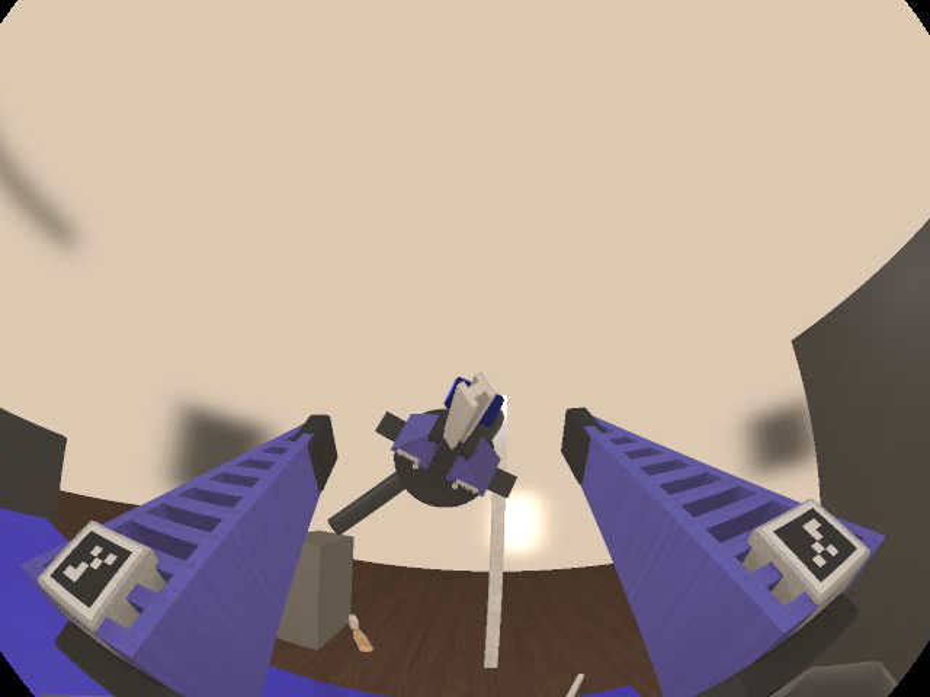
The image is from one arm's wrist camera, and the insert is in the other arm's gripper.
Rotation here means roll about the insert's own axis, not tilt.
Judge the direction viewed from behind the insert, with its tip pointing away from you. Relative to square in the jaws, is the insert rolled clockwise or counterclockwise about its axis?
counterclockwise
